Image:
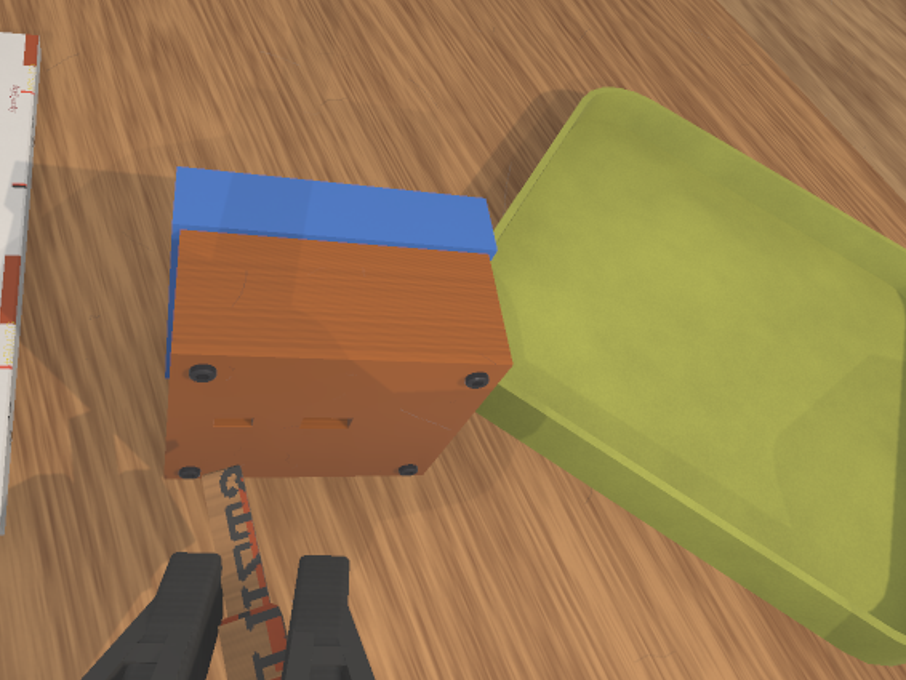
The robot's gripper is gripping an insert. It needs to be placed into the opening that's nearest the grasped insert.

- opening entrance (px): [233, 422]
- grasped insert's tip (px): [221, 471]
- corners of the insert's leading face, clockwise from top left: [200, 474], [239, 463], [241, 469], [204, 480]
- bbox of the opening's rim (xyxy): [213, 418, 253, 426]
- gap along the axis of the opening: 11.8 mm
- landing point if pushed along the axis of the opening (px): [223, 413]
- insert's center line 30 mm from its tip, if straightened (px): [216, 650]
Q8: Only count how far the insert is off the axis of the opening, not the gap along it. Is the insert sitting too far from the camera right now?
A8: No
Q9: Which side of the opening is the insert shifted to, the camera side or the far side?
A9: The camera side, 4.7 mm.
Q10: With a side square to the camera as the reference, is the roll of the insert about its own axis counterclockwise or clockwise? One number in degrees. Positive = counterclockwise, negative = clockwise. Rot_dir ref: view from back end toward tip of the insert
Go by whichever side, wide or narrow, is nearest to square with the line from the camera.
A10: 4
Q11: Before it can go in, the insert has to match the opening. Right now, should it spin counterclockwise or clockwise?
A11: clockwise
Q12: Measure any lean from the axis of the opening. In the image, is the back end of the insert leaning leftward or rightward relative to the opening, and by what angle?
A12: Rightward, 12°
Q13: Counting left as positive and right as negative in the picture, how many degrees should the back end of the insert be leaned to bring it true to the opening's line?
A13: 12°
